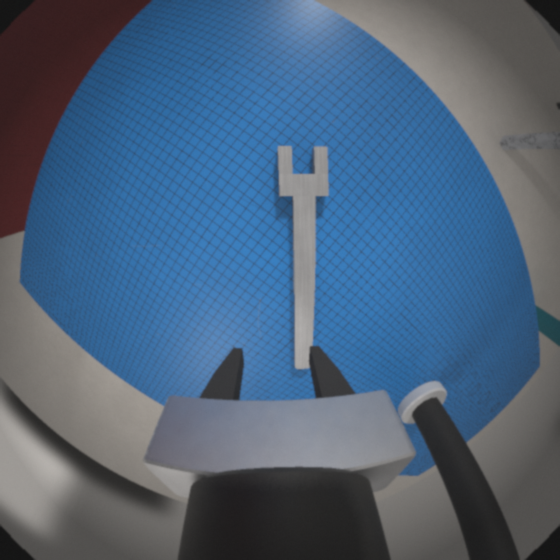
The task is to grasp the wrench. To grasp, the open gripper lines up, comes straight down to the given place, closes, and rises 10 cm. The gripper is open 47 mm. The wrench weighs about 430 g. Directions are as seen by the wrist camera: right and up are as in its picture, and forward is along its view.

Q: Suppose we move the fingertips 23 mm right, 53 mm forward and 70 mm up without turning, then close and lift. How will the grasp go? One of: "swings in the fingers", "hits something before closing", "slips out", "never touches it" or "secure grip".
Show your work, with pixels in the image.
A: Open fingertips: [276, 262] and [326, 261]
Their height above the table: 6 mm
Way in: clear.
The fingers overlap it by 5 mm from their tips.
Width at the pads: 19 mm
Once gripped, the pads press on it head-on.
Weight: about 430 g
Center of mass: [304, 261], 0 mm horizontally from the middle of where it's gripped
The pads can hold that.
Answer: secure grip

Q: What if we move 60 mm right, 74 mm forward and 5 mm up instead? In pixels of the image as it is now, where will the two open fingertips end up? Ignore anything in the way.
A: [312, 327] and [356, 324]

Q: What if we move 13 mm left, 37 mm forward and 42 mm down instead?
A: [237, 384] and [288, 384]

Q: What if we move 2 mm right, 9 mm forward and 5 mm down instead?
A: [247, 358] and [309, 357]

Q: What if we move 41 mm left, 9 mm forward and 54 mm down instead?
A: [200, 407] and [255, 410]
